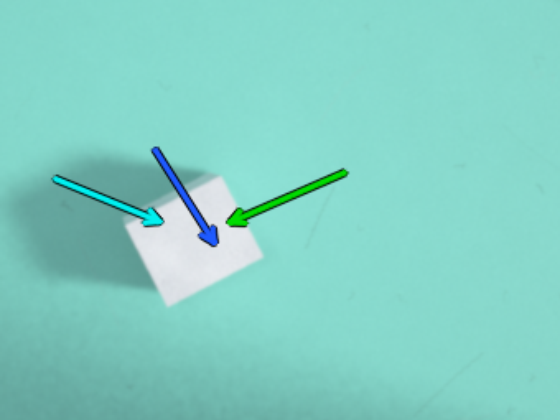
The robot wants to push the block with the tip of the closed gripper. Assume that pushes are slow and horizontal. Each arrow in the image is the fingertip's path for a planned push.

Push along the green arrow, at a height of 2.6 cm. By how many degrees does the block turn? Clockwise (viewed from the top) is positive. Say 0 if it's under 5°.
0
